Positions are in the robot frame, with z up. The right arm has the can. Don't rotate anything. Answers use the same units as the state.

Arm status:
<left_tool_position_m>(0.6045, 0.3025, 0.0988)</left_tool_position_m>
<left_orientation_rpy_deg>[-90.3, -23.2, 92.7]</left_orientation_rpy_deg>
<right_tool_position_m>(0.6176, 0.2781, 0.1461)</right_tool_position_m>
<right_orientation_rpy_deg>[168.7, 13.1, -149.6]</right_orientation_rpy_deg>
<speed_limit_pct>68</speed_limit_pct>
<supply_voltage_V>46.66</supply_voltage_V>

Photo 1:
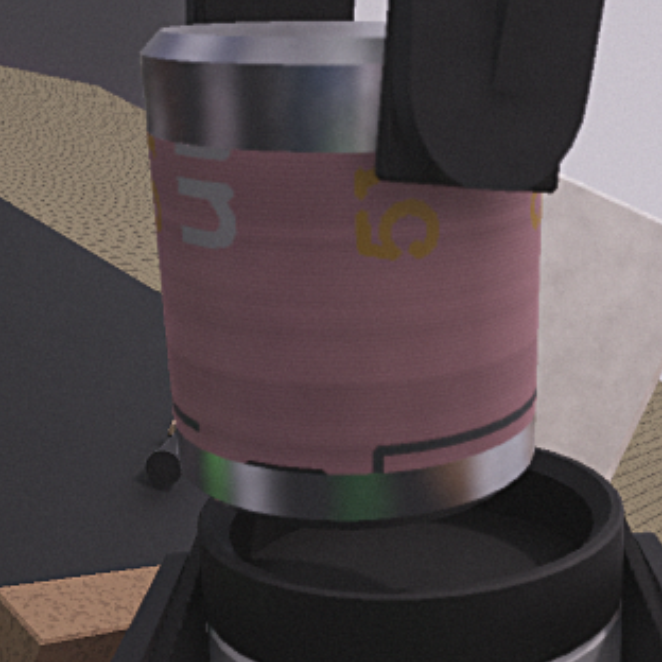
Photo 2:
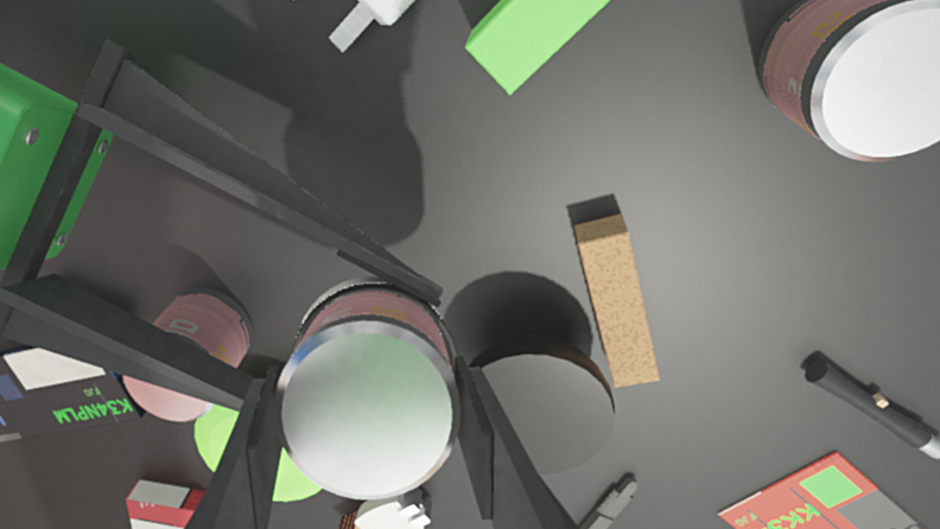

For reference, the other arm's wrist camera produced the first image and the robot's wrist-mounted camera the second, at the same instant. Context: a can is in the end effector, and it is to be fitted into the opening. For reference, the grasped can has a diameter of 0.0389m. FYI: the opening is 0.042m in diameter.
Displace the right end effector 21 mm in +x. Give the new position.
(0.6386, 0.2781, 0.1461)
